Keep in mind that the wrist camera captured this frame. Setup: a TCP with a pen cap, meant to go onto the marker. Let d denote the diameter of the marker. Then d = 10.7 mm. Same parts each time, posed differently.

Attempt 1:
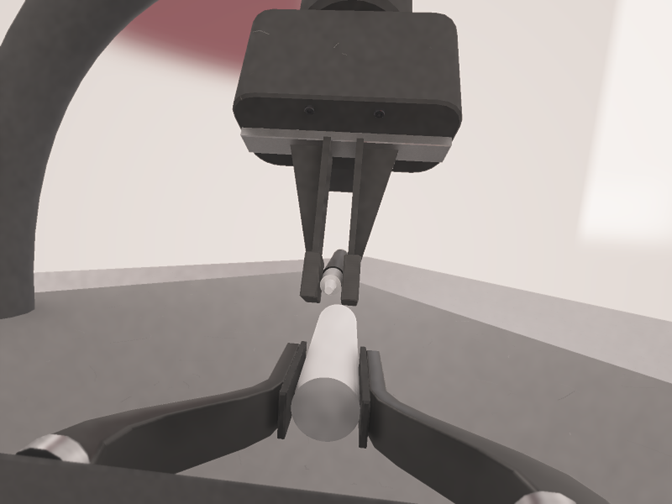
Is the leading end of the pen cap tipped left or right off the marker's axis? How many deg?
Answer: Left, 1°
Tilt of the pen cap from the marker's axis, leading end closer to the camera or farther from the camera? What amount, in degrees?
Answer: 0°
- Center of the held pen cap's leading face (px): (337, 322)
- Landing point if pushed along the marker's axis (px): (340, 306)

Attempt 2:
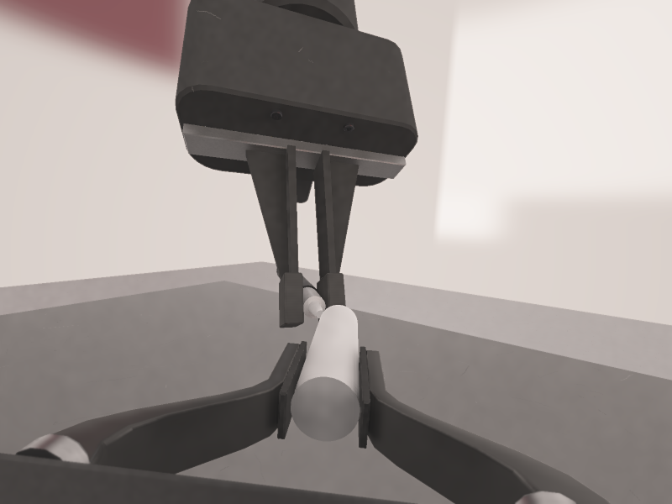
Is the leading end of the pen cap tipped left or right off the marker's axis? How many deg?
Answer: Right, 21°
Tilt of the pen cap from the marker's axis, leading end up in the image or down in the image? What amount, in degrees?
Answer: Up, 1°
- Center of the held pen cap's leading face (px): (338, 323)
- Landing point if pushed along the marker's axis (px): (330, 314)

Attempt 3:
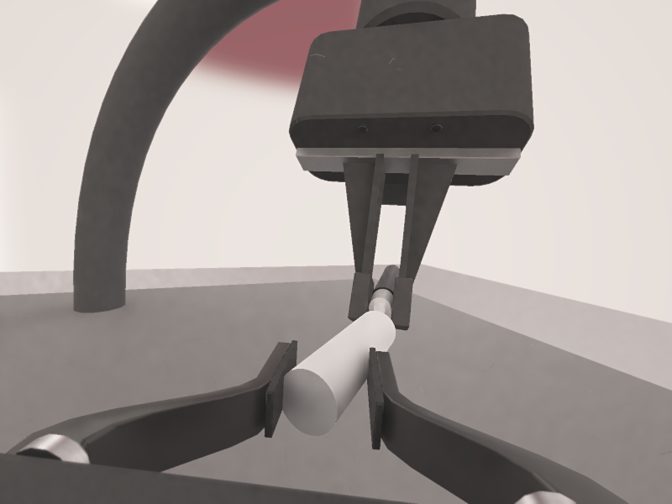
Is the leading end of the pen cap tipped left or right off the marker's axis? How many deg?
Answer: Right, 11°
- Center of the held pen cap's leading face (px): (376, 329)
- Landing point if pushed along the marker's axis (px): (381, 315)

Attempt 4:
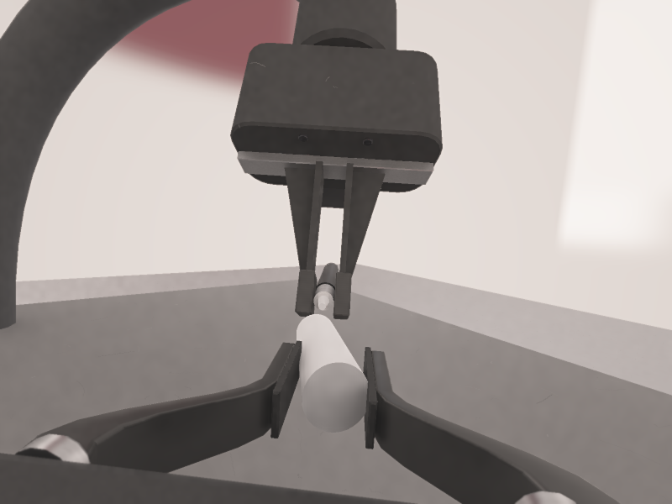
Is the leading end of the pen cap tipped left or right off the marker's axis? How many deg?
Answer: Left, 9°
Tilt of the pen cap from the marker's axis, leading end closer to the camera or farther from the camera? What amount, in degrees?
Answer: Farther, 8°
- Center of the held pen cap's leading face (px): (315, 333)
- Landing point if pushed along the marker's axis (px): (321, 310)

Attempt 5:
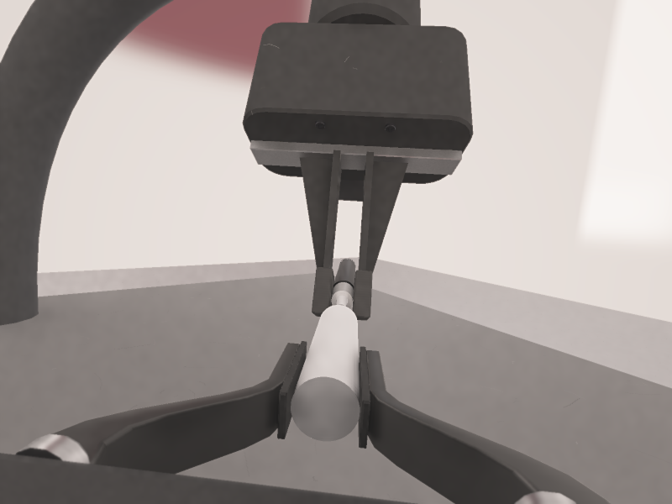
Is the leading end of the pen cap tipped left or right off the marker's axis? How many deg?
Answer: 0°
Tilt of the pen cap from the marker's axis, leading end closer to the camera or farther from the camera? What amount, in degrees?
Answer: 0°
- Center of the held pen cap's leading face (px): (338, 323)
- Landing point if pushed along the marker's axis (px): (340, 307)

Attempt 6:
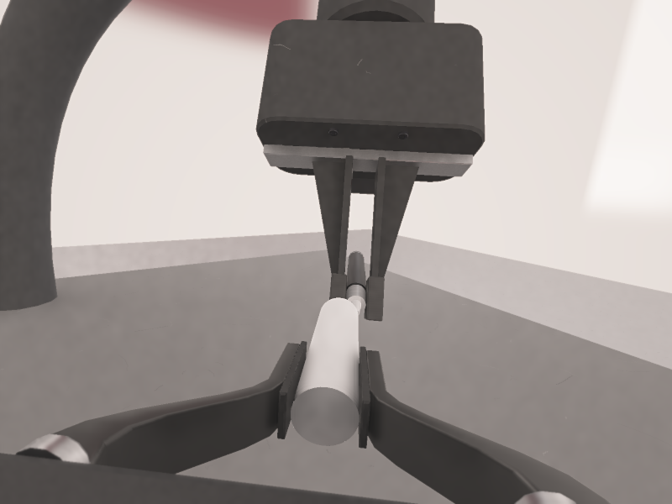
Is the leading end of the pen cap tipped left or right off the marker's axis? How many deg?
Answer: 0°
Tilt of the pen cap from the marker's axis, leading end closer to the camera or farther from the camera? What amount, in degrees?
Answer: 0°
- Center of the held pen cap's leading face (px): (339, 315)
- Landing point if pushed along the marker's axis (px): (342, 289)

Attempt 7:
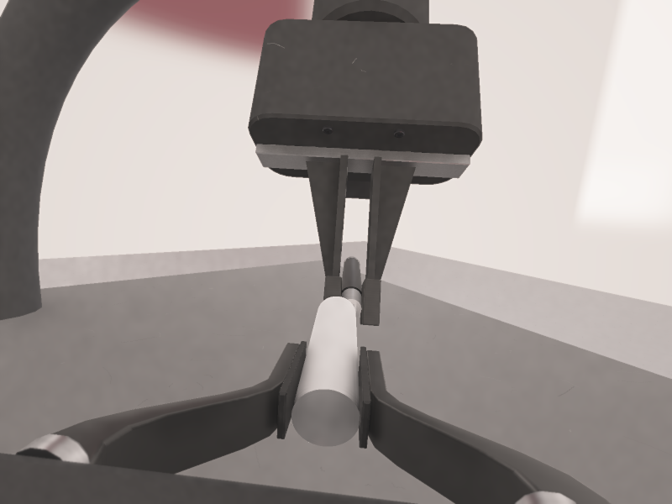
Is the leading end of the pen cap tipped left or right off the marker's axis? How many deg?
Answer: Left, 1°
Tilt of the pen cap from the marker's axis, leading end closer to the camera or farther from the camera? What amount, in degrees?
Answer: Closer, 4°
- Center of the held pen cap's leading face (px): (336, 313)
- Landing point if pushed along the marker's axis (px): (339, 295)

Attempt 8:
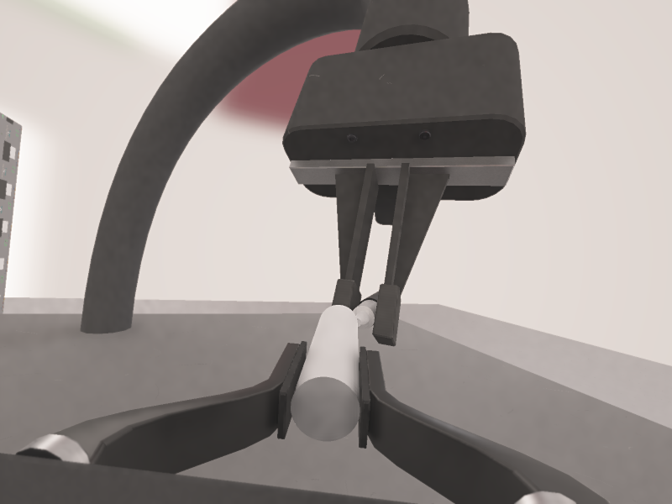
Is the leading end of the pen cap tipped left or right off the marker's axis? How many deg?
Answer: Left, 14°
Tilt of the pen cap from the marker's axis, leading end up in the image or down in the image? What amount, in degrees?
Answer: Up, 9°
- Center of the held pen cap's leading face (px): (338, 323)
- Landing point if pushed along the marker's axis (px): (342, 320)
